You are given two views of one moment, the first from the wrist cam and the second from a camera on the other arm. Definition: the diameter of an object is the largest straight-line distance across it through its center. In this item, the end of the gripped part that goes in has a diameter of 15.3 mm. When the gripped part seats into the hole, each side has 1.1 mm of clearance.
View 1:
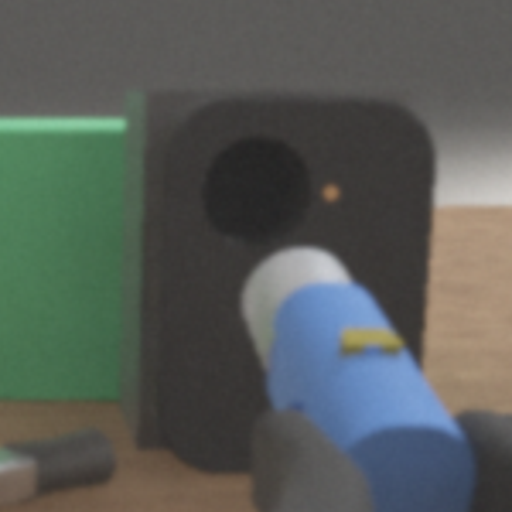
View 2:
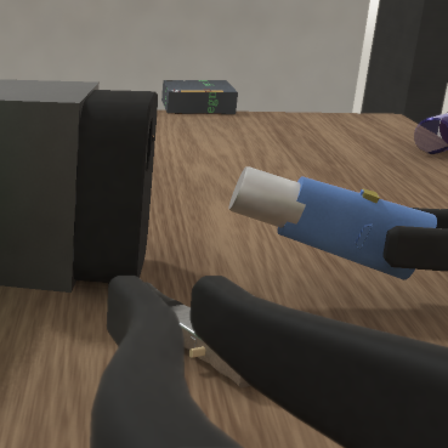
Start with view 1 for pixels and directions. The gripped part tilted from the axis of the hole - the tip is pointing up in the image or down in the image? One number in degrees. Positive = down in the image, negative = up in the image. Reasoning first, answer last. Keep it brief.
Tip at (295, 297)
50 mm back along its center line: (381, 477)
If it were straight, that would be at (392, 362)
The difference has a component of 118.6 px down in the image
At about 8.81 px/mm, that's 118.6 / 8.81 = 13.5 mm
Its tail end leans asin(13.5 / 50) = 16° that way, so its tip points up in the image
=> -16
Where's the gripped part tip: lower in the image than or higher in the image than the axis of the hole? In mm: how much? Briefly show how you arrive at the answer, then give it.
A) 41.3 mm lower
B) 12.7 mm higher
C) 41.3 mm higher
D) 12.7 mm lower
Tip at (295, 297), hole at (256, 192)
Gap along the axis ≈ 28.7 mm
Pushed straight in, it lands at (258, 271)
Its miss has a component of 79.0 px down in the image
Scale that way ≈ 6.21 px/mm
Offset = 79.0 / 6.21 = 12.7 mm
=> D
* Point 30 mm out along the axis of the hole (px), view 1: (295, 208)
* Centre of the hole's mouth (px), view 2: (149, 145)
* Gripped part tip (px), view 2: (237, 188)
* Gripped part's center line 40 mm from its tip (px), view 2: (361, 229)
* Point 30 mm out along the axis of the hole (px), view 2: (246, 150)
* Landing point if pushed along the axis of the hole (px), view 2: (146, 182)
